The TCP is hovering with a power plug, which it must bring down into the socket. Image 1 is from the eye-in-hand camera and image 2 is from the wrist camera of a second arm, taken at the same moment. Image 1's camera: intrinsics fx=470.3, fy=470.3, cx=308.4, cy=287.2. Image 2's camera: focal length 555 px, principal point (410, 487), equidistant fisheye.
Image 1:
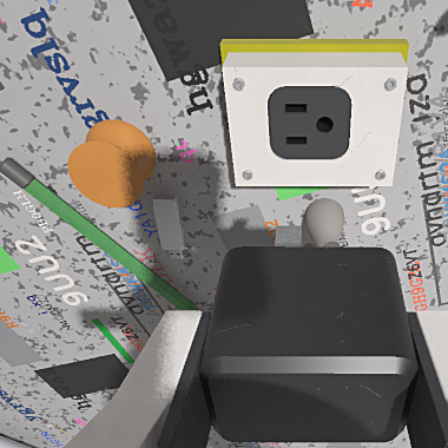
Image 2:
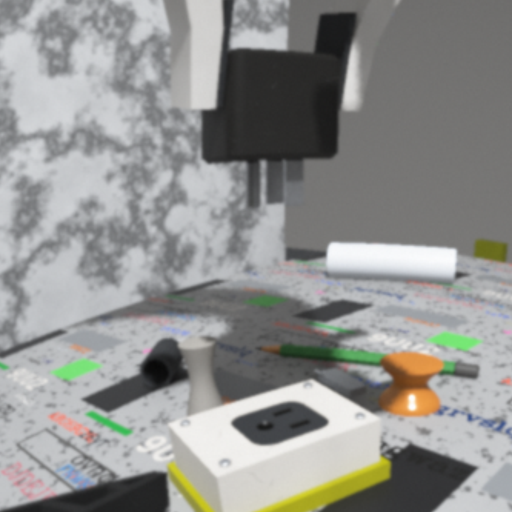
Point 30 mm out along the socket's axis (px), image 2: (274, 344)
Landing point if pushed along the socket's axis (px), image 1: (309, 125)
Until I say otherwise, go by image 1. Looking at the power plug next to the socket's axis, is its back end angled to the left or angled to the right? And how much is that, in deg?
0 deg
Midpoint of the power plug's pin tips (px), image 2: (269, 206)
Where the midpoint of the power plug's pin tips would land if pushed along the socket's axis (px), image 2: (279, 421)
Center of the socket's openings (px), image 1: (309, 125)
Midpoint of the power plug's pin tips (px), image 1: (309, 247)
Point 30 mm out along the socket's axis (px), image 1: (309, 161)
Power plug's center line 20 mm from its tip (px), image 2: (269, 145)
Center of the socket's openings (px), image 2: (279, 421)
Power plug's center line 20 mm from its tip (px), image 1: (309, 299)
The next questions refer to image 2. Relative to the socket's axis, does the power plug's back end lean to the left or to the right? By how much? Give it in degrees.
0 deg
